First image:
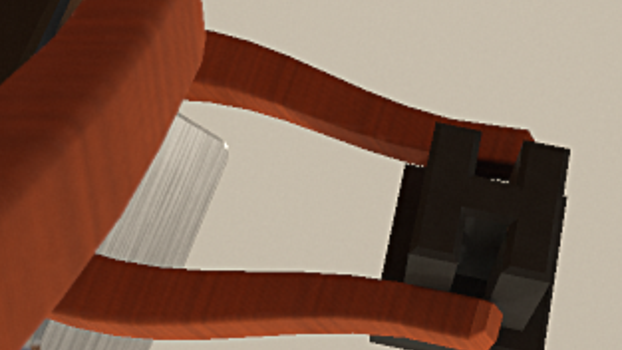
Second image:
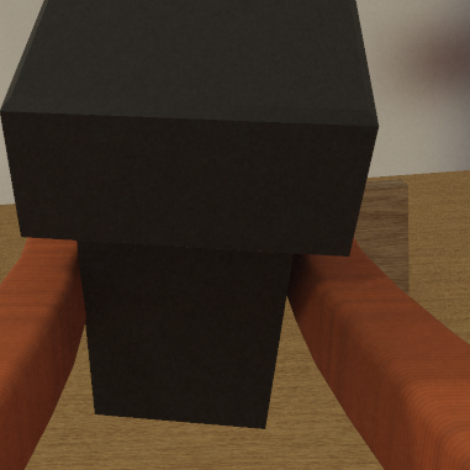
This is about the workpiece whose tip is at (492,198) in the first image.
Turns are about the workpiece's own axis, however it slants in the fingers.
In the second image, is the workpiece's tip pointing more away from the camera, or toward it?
away
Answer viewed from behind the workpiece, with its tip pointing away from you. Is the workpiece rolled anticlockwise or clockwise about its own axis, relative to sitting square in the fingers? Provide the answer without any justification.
clockwise
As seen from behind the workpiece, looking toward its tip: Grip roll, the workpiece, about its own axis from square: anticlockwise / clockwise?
clockwise
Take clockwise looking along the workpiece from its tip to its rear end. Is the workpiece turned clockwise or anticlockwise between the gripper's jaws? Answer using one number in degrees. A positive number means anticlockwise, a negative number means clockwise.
6
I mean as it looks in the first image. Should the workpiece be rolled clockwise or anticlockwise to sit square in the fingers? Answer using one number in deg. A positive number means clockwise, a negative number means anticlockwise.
6
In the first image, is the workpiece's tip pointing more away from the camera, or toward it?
toward
